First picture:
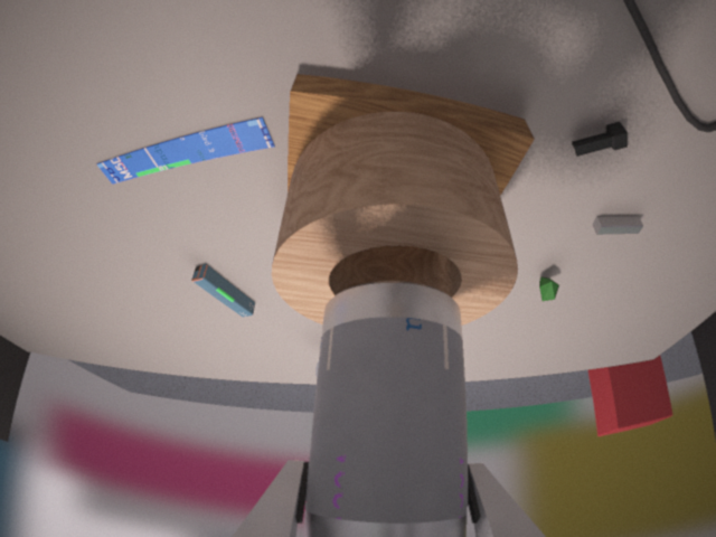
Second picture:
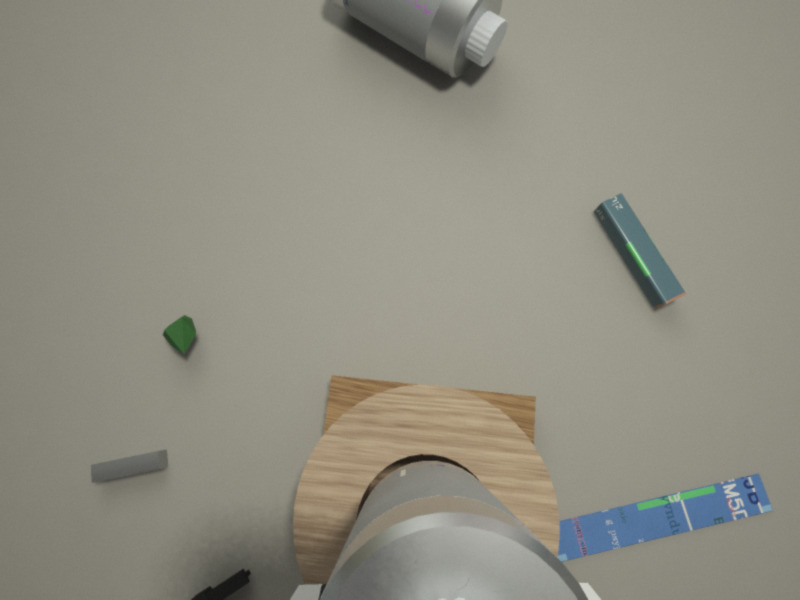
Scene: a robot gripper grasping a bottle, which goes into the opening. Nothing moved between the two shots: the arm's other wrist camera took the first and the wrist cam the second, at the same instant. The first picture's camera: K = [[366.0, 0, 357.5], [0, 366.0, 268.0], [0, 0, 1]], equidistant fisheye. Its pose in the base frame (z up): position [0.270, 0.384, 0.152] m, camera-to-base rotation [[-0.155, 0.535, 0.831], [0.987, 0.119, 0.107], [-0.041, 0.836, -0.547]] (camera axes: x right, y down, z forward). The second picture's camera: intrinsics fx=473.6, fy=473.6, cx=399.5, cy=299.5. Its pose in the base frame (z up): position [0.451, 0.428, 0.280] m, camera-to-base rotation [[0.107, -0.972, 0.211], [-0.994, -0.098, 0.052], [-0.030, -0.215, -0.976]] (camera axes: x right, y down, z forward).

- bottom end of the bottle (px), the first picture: (392, 312)
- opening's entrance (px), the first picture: (395, 285)
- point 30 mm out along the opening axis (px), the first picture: (395, 351)
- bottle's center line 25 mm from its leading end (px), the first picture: (391, 371)
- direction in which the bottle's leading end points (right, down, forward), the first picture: [0.06, -0.84, 0.54]
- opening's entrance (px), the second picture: (426, 528)
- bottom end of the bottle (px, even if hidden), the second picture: (430, 537)
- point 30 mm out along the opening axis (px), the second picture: (428, 550)
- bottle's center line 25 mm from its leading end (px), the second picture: (434, 557)
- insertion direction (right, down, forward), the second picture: [0.03, 0.21, 0.98]
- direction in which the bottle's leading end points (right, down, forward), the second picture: [0.02, 0.23, 0.97]
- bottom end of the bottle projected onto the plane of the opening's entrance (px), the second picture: (429, 528)
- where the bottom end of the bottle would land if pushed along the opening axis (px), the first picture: (392, 285)
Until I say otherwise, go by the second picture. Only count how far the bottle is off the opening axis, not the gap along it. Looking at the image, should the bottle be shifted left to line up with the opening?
Yes
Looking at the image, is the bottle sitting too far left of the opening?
No
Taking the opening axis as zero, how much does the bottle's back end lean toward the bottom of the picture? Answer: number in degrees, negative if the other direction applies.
-1
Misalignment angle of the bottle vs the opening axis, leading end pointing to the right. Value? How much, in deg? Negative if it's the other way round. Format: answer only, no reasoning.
-1
